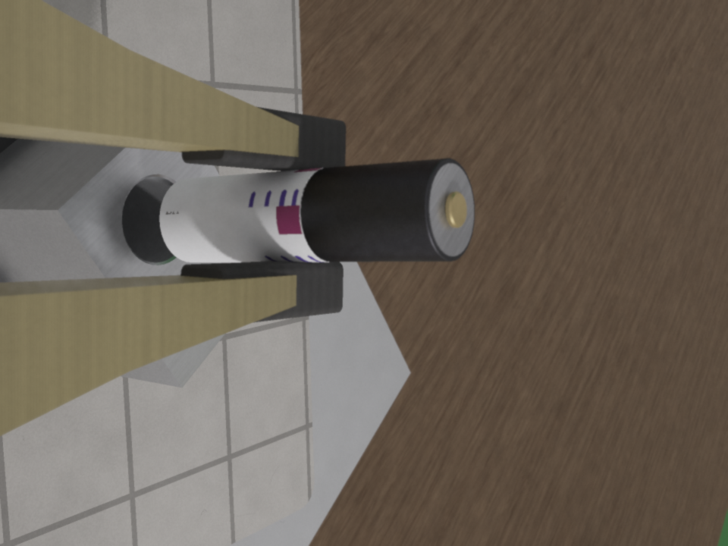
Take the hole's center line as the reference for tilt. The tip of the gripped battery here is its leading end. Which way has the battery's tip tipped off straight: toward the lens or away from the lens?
Toward the lens, by 2°.

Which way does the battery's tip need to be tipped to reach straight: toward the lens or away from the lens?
Away from the lens, by 2°.

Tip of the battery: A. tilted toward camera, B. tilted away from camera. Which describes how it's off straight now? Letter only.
A

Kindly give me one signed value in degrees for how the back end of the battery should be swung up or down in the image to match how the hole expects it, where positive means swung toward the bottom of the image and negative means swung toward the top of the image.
+3°

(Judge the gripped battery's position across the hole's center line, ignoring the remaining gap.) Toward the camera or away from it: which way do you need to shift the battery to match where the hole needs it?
Toward

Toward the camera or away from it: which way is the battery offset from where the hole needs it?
Away
